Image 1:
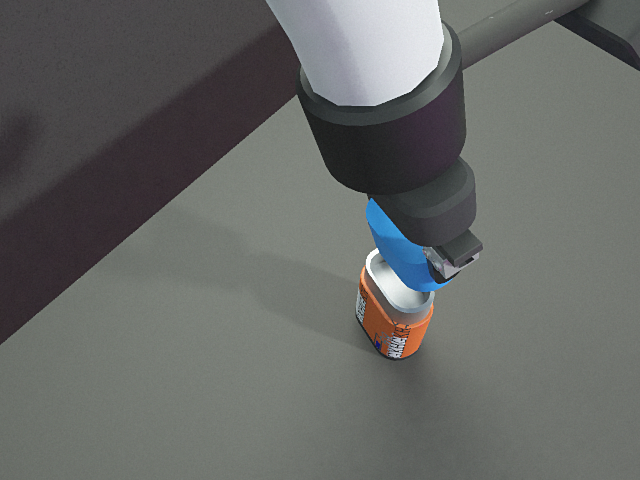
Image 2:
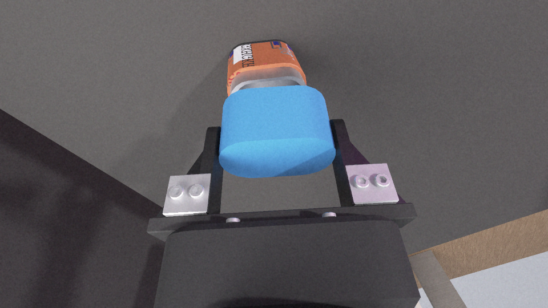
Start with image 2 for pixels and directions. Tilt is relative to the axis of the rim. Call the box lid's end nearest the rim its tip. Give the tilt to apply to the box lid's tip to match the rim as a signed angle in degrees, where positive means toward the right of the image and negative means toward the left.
-7°
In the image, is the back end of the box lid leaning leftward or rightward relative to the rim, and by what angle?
Leftward, 7°
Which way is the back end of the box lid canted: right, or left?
It's canted left.
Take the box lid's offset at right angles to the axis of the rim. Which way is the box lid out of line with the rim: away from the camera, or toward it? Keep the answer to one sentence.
It is out of line toward the camera.
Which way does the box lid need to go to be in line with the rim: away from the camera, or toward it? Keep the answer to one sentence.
It needs to go away from the camera.
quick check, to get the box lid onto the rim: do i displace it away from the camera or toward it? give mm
away from the camera, 6.9 mm
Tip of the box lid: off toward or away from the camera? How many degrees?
Toward, 15°
